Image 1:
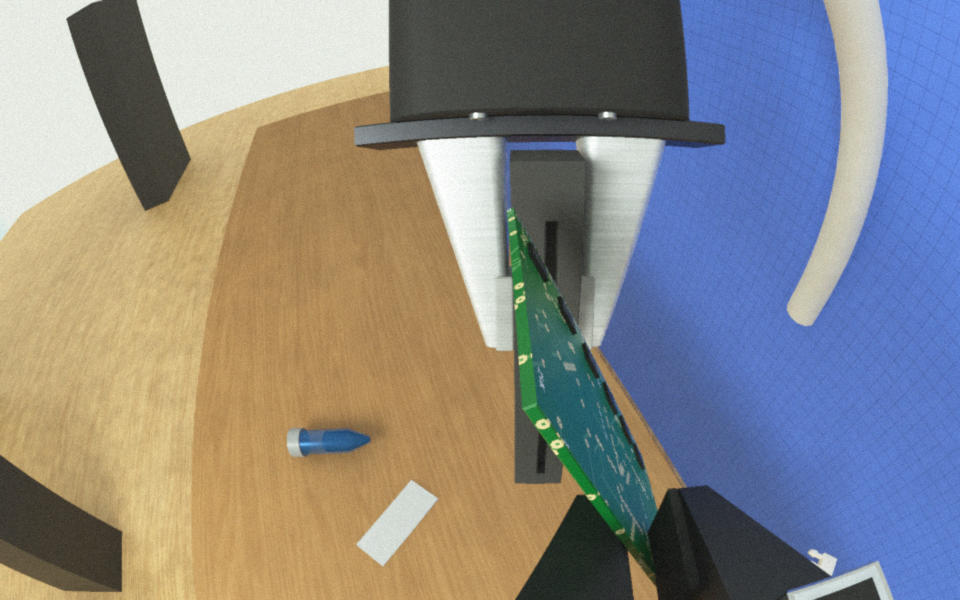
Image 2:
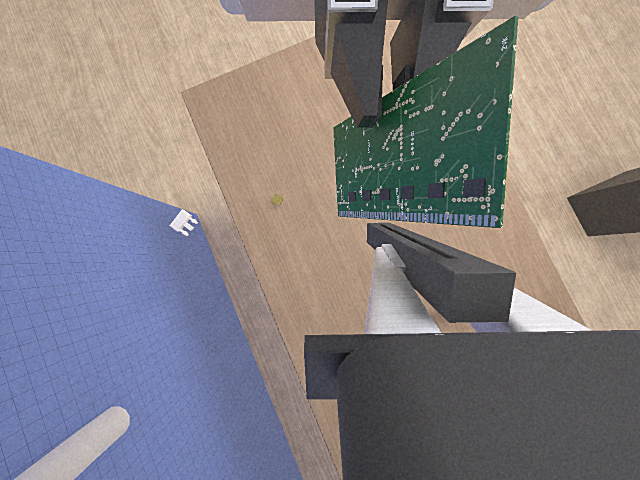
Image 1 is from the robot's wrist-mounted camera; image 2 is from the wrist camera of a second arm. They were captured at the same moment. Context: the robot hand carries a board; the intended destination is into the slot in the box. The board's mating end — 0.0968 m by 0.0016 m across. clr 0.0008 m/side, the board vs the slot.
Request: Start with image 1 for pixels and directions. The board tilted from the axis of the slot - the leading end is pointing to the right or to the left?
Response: Left
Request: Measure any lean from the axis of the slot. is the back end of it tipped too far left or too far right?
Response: right
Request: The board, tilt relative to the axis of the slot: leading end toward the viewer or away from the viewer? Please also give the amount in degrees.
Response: 1° toward
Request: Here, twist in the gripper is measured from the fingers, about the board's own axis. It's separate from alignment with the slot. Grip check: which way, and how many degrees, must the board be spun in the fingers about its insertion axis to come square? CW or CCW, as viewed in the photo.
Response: CW 27°
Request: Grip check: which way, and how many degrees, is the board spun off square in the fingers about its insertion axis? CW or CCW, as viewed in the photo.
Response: CCW 27°
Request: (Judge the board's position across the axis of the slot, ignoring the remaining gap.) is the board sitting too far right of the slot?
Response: yes
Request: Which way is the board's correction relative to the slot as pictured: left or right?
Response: Left
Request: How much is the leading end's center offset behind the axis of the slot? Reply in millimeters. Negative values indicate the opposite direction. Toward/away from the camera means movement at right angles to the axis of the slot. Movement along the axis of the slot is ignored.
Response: -11.1
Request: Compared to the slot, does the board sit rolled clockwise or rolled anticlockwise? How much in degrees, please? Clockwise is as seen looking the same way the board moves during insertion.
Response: 27° anticlockwise
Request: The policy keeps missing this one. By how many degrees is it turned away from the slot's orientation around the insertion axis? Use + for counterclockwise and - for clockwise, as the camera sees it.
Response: 27°
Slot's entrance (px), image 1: (547, 377)
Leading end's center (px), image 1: (593, 363)
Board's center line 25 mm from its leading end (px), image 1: (612, 433)
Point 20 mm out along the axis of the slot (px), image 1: (550, 426)
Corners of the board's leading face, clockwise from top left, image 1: (512, 219), (518, 216), (640, 451), (636, 453)
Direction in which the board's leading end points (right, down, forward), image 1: [0.03, -0.52, 0.86]
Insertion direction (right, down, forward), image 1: [0.08, -0.50, 0.86]
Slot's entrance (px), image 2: (402, 234)
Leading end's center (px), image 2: (389, 220)
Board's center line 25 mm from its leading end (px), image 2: (388, 168)
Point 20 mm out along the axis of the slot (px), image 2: (404, 198)
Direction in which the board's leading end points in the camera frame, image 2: [0.07, 0.98, 0.18]
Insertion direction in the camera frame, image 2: [0.01, 0.98, 0.19]
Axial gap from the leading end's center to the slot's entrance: 9.7 mm
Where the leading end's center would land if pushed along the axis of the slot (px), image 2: (388, 239)
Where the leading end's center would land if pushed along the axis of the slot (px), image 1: (589, 341)
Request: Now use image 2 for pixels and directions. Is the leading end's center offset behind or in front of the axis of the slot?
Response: In front
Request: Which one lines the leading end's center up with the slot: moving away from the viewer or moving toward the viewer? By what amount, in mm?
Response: 16.3 mm away
